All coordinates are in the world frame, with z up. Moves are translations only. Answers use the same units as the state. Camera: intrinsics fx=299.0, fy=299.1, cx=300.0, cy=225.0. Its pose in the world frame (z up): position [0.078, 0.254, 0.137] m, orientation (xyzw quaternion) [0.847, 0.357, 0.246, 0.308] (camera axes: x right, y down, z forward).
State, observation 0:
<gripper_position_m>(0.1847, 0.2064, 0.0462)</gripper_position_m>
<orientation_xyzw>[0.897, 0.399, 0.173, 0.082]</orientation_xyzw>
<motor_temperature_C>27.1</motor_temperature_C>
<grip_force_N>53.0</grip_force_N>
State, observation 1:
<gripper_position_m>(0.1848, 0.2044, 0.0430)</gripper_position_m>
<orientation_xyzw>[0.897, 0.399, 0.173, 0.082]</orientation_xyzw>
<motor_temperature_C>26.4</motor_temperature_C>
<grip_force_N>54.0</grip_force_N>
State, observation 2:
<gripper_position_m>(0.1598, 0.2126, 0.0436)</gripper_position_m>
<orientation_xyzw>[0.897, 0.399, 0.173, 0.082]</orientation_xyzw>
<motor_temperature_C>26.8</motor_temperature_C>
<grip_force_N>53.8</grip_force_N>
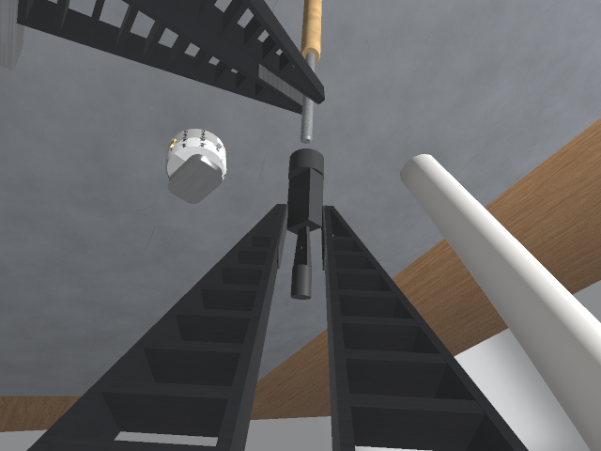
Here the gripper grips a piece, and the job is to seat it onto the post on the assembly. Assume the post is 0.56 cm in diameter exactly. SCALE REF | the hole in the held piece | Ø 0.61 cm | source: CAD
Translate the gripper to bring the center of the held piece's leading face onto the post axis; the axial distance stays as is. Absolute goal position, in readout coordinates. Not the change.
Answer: (0.1576, 0.2134, 0.0441)
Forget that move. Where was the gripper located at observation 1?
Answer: (0.1848, 0.2044, 0.0430)
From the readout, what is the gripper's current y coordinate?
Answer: 0.2126
